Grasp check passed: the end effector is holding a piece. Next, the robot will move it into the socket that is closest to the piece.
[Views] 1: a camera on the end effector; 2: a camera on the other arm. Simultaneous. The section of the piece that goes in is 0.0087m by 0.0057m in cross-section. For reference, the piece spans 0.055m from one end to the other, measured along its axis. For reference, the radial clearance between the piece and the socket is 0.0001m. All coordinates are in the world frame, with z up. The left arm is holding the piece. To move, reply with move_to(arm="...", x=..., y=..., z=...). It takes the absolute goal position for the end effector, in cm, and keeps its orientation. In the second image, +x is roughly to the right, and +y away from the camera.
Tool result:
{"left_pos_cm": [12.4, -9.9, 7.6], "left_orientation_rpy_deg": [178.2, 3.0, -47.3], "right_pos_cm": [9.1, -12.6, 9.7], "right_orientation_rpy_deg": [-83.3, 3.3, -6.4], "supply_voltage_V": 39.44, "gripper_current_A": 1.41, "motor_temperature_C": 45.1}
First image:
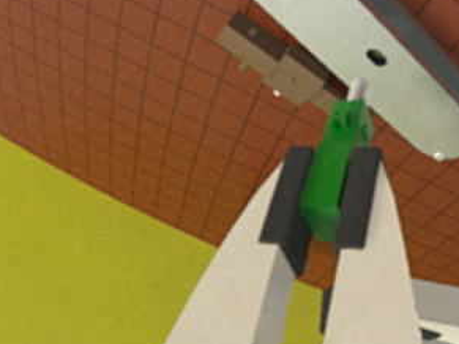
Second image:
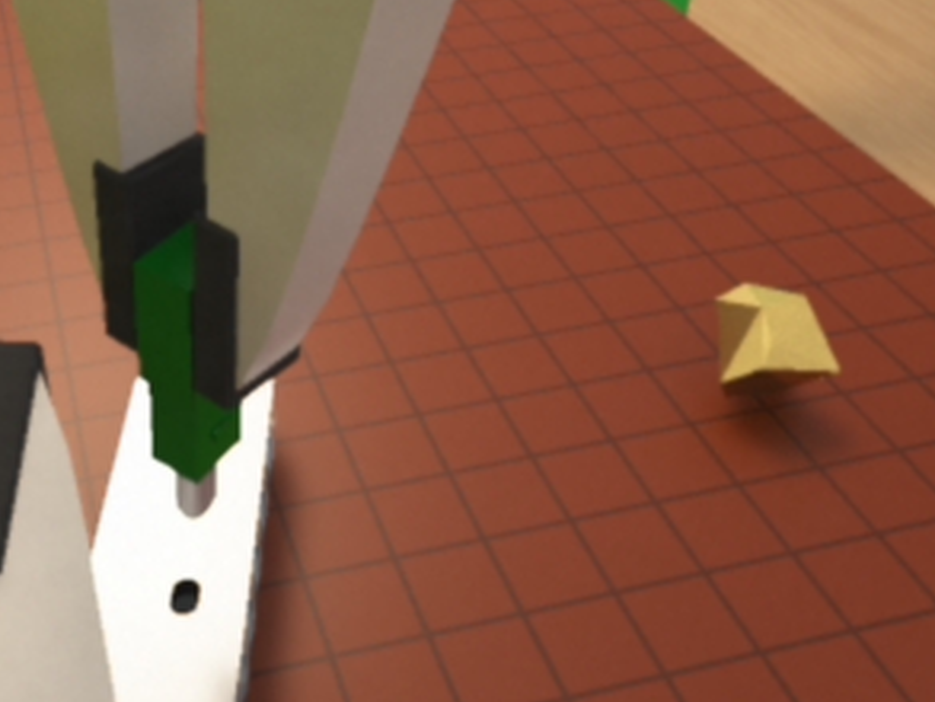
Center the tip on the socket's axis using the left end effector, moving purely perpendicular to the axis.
move_to(arm="left", x=12.0, y=-10.2, z=7.6)

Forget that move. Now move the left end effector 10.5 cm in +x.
move_to(arm="left", x=22.9, y=-9.9, z=7.6)
